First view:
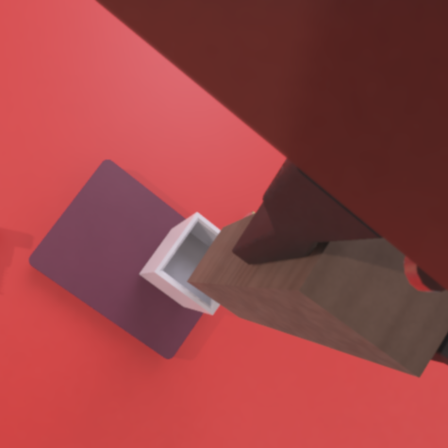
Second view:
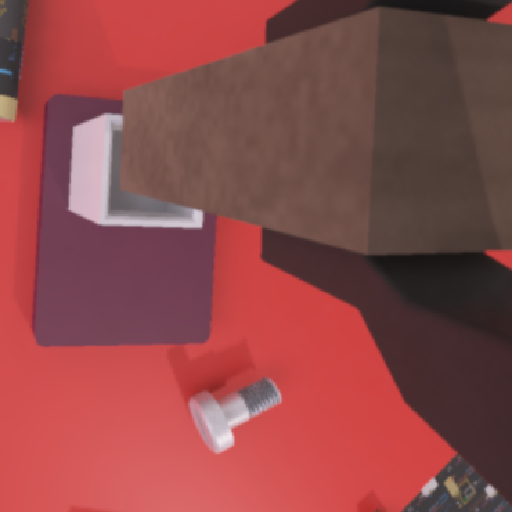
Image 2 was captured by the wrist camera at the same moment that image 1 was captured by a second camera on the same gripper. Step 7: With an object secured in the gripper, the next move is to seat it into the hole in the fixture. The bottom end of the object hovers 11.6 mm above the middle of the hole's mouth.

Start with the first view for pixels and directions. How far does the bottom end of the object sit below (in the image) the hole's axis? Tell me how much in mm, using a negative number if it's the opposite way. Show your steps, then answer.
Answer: Tip at (231, 272), hole at (205, 263)
Gap along the axis ≈ 11.6 mm
Pushed straight in, it lands at (220, 273)
Its miss has a component of 11.1 px toward the bottom of the picture
Scale that way ≈ 2.27 px/mm
Offset = 11.1 / 2.27 = 4.9 mm
Final answer: 4.9
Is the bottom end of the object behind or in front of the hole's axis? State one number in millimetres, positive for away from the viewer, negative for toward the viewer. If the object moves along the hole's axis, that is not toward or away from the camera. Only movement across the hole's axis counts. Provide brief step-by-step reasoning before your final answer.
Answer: The first view: tip at (231, 272), hole at (205, 263)
The second view: tip at (167, 142), hole at (155, 172)
Let g be the gap along the axis, d the offset away from the first view's camera, and s the offset downward in the first view
s ≈ 4.9 mm
In the first view it looks 10.0 mm out along the axis: 0.31 g + 0.95 d - 0.05 s = 10.0
In the second view it looks 3.2 mm out along the axis: 0.34 g - 0.61 d + 0.72 s = 3.2
Solving: g = 11.6 mm, d = 7.0 mm
Final answer: 7.0
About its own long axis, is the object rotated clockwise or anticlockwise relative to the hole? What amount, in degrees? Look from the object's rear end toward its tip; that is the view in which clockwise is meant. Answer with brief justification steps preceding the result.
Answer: Across its tip, its midline runs from (213, 299) to (248, 245)
Matched to the hole, that would run from (212, 299) to (249, 246)
So it's rolled about 2° anticlockwise
Final answer: Anticlockwise, 2°
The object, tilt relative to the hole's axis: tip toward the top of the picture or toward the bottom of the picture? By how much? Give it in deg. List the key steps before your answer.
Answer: Tip at (231, 272)
50 mm back along its center line: (293, 271)
If it were straight, that would be at (302, 268)
The difference has a component of 1.6 px toward the bottom of the picture
At about 3.71 px/mm, that's 1.6 / 3.71 = 0.4 mm
Its rear end leans asin(0.4 / 50) = 0° that way
Final answer: 0°
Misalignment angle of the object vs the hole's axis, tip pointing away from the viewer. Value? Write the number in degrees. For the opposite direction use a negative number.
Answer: 3
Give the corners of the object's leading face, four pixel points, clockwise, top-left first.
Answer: (222, 227), (273, 264), (239, 317), (186, 281)
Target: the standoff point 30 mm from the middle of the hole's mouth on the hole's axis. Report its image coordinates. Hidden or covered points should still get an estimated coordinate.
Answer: (231, 259)
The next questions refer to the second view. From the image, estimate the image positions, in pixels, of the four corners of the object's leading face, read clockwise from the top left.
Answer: (123, 90), (213, 96), (209, 190), (120, 189)
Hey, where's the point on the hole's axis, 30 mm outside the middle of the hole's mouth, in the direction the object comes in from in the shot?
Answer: (197, 173)
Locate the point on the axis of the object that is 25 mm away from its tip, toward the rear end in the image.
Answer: (211, 141)
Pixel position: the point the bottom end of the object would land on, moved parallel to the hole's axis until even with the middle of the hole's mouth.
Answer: (153, 143)
